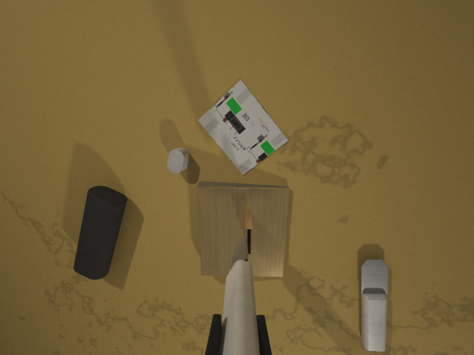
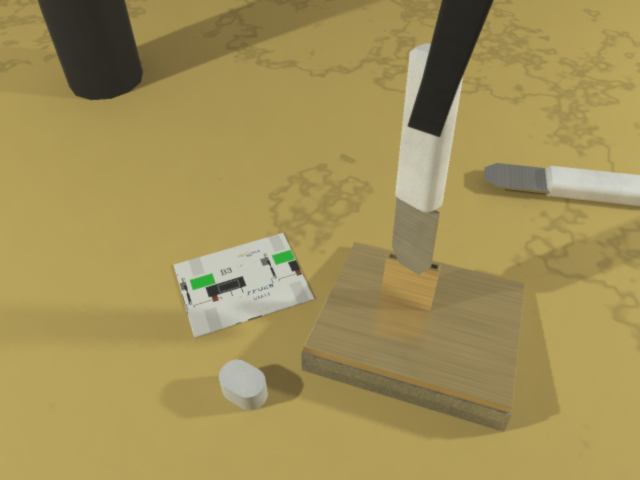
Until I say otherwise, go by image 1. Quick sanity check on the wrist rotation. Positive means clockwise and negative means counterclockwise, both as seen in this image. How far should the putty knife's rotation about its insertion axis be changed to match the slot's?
-28°
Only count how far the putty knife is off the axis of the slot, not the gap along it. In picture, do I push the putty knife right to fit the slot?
Yes
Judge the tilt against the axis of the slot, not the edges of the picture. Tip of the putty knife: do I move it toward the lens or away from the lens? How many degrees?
Toward the lens, 2°
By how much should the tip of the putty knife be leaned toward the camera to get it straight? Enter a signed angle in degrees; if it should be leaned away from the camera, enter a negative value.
2°
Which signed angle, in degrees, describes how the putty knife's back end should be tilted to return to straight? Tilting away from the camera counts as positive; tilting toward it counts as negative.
+2°
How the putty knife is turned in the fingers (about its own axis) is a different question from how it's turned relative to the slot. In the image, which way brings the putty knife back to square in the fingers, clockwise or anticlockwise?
anticlockwise
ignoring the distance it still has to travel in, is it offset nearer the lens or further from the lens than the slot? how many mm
nearer the lens, 0.8 mm
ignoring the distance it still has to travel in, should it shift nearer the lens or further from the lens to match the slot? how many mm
further from the lens, 0.8 mm
